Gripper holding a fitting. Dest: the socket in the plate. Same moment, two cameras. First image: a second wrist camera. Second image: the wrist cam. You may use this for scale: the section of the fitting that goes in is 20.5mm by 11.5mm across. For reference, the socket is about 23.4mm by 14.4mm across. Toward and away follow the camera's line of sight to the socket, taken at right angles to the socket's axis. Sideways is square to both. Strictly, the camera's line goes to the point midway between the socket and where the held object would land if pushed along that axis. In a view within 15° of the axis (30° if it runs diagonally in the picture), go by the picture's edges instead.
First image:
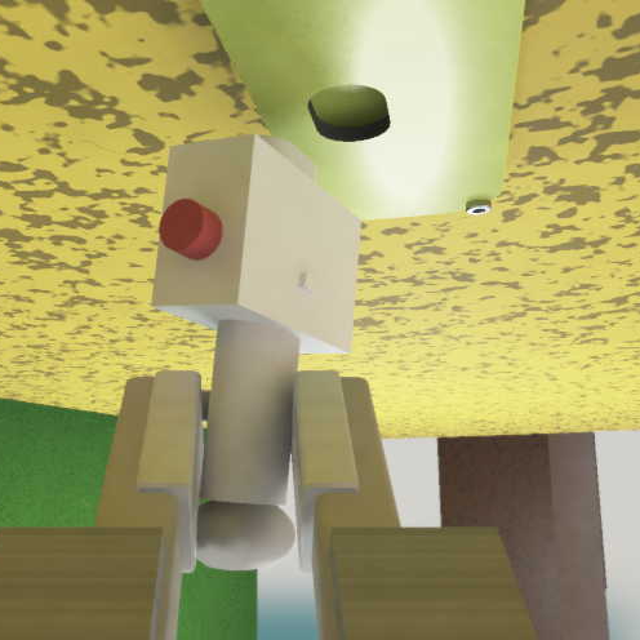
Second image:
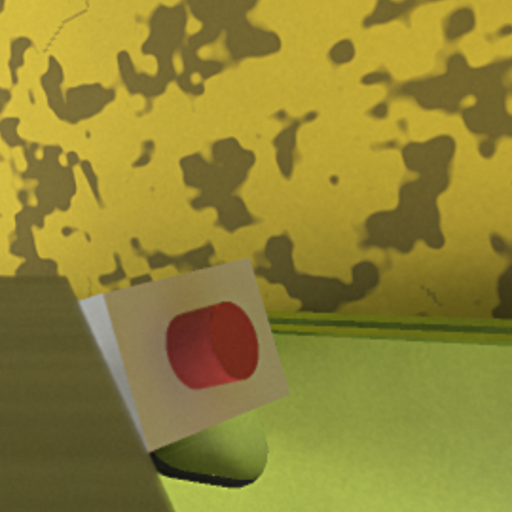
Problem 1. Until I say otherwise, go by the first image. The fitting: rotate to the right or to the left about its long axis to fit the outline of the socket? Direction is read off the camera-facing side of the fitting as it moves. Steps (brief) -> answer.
Across its tip, its midline runs from [253, 159] to [302, 152]
Matched to the socket, that would run from [250, 156] to [305, 155]
So it's rolled about 15° to the left
=> right

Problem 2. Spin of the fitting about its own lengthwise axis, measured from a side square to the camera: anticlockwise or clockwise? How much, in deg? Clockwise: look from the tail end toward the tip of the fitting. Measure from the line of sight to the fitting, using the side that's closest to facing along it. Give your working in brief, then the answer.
Across its tip, its midline runs from [253, 159] to [302, 152]
Square to the camera, that would run from [249, 153] to [305, 158]
So it's rolled about 30° anticlockwise
=> anticlockwise, 30°

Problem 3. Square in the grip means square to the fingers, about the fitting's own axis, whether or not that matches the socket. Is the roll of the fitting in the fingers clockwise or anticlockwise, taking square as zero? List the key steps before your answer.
Across its tip, its midline runs from [253, 159] to [302, 152]
Square in the fingers, that would run from [249, 153] to [305, 158]
So it's rolled about 30° anticlockwise
=> anticlockwise

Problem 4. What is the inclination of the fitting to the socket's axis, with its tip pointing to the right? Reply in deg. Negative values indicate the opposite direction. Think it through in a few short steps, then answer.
Tip at [277, 156]
50 mm back along its center line: [252, 414]
If it were straight, that would be at [279, 414]
The difference has a component of 27.1 px to the left
At about 5.47 px/mm, that's 27.1 / 5.47 = 5.0 mm
Its tail end leans asin(5.0 / 50) = 6° that way, so its tip points to the right
=> 6

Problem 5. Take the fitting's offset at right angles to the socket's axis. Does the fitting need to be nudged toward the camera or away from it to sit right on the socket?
Toward it

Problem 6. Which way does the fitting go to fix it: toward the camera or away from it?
Toward the camera, 3.4 mm.

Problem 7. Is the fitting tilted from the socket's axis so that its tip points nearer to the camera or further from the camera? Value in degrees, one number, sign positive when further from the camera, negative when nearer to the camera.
-1

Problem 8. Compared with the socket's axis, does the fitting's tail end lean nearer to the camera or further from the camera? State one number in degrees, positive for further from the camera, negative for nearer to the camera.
1
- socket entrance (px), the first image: [350, 115]
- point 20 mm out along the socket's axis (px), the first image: [352, 216]
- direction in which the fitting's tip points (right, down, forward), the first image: [0.10, -0.98, 0.16]
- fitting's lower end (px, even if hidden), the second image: [151, 353]
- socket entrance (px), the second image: [193, 436]
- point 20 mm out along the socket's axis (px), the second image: [110, 486]
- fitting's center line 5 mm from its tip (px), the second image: [129, 360]
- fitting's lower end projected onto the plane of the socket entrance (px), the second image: [176, 341]
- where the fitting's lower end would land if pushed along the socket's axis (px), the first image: [277, 126]

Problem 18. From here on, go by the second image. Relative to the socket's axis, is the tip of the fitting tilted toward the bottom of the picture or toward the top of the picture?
down

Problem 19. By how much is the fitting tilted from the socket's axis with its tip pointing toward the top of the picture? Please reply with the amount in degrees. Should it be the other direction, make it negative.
-5
